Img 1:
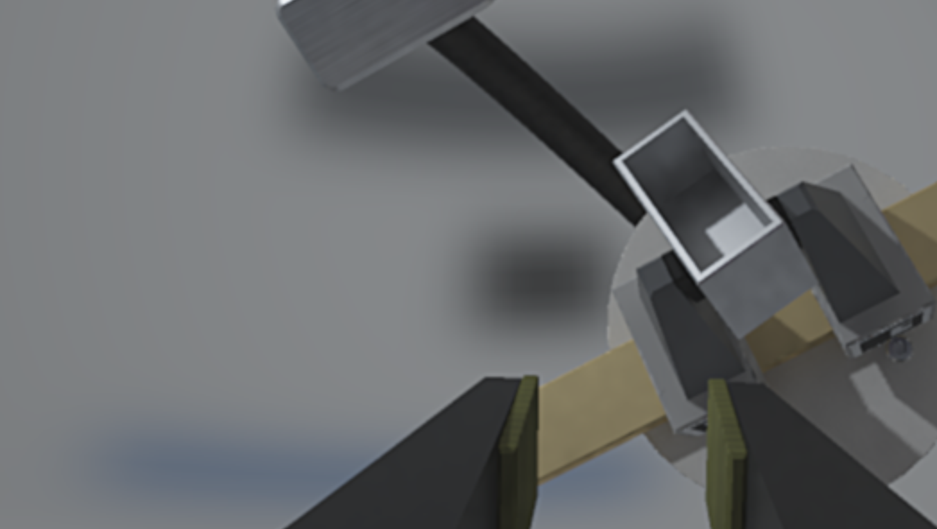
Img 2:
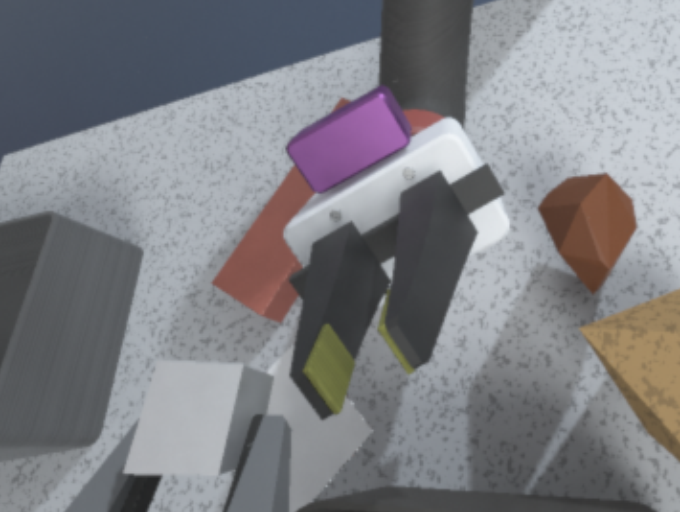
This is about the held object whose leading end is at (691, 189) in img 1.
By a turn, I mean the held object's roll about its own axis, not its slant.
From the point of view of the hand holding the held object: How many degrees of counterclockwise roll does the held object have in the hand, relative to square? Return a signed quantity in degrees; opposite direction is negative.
-9
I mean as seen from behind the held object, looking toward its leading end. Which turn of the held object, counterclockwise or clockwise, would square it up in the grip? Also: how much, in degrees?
9° counterclockwise
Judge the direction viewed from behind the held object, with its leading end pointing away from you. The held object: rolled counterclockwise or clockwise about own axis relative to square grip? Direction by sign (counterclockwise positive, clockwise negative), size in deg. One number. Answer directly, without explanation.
-9
